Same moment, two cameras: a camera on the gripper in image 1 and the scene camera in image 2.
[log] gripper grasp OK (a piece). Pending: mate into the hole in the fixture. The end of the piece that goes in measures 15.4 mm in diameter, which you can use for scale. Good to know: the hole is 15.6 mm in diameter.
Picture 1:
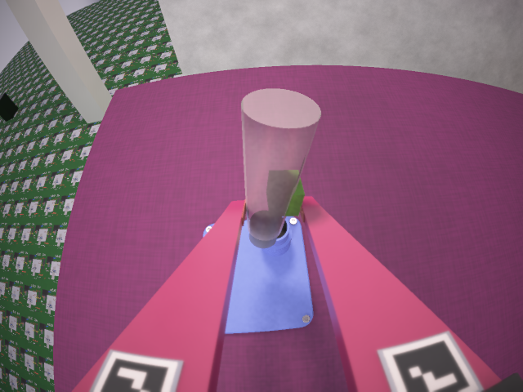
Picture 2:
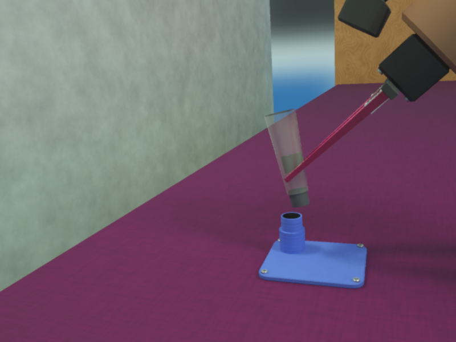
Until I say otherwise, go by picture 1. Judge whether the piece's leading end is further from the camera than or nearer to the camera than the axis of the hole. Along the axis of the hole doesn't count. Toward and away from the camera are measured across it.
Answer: Nearer

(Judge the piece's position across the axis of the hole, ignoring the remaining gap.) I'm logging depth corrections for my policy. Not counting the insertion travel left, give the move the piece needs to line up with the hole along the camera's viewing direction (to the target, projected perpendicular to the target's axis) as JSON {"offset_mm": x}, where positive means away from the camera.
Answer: {"offset_mm": 9.7}

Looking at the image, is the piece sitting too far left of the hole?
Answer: Yes

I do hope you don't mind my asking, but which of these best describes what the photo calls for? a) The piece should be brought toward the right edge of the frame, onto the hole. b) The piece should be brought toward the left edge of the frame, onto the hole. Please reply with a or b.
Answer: a

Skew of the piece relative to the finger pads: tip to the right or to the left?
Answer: Left

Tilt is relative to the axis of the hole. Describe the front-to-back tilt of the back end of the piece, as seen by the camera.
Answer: Leaning away from the camera

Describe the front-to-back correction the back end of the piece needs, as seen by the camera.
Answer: Leaning toward the camera

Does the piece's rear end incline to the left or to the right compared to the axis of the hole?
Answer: Right

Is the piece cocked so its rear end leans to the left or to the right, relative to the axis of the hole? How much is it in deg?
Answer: 9° right
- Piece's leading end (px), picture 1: (262, 236)
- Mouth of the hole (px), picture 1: (274, 226)
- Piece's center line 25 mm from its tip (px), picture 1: (266, 209)
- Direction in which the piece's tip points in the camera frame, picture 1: [-0.07, 0.65, 0.76]
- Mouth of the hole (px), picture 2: (291, 215)
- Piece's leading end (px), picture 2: (300, 205)
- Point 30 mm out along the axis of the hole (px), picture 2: (290, 182)
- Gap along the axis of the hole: 12.4 mm
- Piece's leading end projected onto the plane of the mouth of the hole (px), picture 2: (301, 219)
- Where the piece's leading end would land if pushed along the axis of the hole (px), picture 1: (264, 243)
